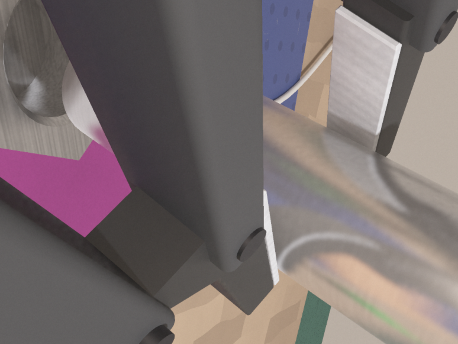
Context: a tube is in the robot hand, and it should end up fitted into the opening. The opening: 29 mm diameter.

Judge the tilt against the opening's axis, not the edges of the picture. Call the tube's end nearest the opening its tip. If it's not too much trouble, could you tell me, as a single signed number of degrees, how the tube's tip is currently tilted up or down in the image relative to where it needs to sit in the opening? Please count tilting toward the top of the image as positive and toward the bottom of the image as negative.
+10.9°
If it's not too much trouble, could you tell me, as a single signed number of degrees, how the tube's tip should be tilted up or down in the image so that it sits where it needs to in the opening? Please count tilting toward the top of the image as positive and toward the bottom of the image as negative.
-10.9°
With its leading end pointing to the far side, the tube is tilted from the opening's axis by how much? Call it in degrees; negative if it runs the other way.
15.5
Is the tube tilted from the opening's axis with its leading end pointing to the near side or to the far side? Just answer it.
Far side
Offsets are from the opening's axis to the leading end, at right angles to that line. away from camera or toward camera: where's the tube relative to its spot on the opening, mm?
away from camera, 4.7 mm
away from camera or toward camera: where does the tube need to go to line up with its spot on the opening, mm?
toward camera, 4.7 mm
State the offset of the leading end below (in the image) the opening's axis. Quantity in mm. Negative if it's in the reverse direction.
3.8
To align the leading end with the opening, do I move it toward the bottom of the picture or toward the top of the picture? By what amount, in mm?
3.8 mm up
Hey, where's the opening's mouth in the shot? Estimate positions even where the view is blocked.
(62, 54)
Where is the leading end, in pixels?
(115, 85)
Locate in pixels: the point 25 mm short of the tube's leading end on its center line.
(185, 127)
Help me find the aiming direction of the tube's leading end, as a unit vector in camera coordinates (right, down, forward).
[-0.74, -0.47, 0.49]
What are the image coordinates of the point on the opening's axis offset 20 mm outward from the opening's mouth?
(137, 72)
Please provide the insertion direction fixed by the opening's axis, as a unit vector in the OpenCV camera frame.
[-0.92, -0.28, 0.29]
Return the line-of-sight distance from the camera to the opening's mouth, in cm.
14.5 cm
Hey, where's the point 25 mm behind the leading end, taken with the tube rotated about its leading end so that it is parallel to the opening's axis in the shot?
(211, 109)
